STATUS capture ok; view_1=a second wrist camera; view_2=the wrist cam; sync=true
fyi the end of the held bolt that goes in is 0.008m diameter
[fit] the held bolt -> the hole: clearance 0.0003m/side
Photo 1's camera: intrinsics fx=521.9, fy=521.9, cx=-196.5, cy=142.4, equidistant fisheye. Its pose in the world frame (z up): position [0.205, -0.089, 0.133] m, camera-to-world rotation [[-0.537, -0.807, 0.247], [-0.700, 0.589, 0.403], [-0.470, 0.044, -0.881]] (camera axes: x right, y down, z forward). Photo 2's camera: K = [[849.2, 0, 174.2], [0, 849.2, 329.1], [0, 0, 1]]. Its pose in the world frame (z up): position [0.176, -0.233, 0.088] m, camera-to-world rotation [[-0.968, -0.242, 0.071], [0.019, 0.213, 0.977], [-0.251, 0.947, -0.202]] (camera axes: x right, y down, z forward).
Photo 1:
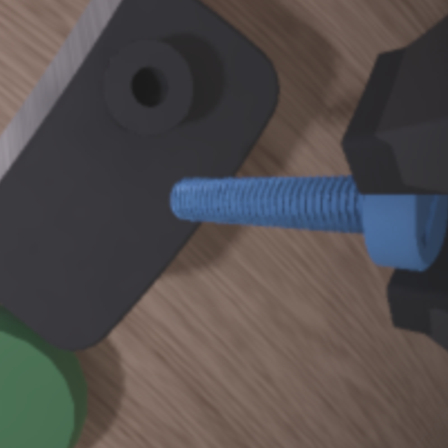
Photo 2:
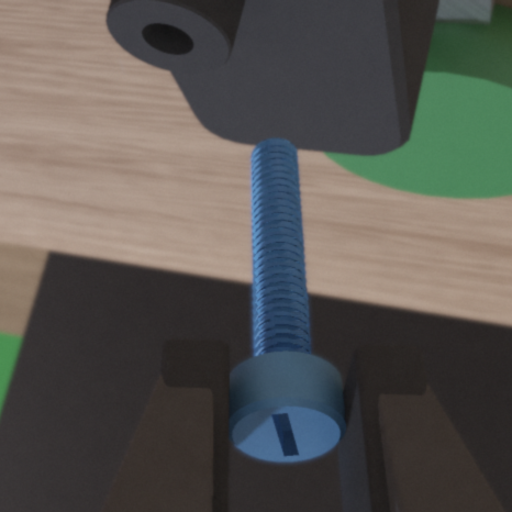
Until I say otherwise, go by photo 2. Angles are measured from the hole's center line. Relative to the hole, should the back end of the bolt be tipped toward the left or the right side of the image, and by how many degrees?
Toward the left side, 8.6 degrees
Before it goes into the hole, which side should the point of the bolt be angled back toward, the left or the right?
It should be angled back toward the right.
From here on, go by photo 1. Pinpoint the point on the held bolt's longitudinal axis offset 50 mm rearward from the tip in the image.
[409, 205]
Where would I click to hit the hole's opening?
[149, 86]
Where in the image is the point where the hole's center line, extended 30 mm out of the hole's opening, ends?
[180, 75]
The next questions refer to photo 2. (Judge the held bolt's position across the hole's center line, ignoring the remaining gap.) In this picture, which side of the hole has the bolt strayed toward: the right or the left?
It has strayed toward the right.
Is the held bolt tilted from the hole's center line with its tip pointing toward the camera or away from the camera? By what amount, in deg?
Away, 27.1 degrees
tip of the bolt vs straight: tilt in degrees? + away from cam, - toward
+27.1°
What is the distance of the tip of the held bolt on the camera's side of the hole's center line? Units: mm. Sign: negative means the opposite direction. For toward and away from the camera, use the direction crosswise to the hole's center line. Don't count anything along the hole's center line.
-7
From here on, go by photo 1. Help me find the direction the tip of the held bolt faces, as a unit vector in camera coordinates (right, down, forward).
[0.01, 0.06, 1.00]
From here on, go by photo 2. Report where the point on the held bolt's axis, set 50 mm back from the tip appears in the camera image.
[284, 409]
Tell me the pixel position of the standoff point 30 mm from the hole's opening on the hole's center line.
[118, 211]
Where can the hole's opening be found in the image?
[167, 39]
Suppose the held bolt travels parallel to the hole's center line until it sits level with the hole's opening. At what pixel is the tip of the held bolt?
[289, 94]
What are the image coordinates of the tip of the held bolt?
[274, 155]
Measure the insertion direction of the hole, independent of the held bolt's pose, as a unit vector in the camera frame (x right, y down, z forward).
[0.25, -0.95, 0.20]
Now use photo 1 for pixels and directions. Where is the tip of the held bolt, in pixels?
[184, 198]
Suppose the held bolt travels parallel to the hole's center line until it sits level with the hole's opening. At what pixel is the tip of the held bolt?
[172, 191]
